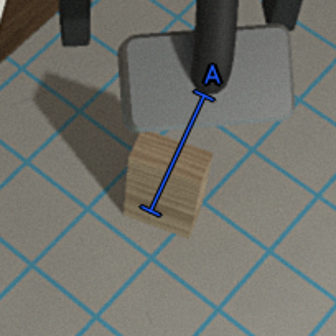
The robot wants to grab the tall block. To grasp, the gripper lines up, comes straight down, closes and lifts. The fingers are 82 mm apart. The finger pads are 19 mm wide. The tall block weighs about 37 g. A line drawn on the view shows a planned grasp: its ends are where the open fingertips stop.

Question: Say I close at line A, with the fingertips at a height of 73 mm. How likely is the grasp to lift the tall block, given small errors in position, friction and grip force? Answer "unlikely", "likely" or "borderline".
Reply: unlikely
